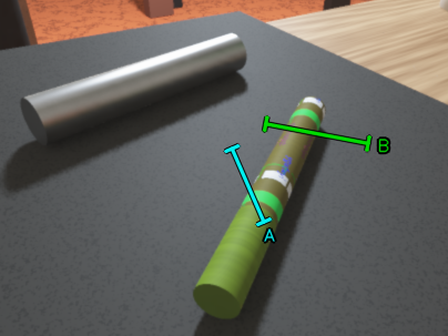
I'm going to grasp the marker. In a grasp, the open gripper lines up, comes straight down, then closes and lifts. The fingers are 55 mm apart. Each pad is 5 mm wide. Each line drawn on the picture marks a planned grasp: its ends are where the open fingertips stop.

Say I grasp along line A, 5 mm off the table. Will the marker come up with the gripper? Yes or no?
No
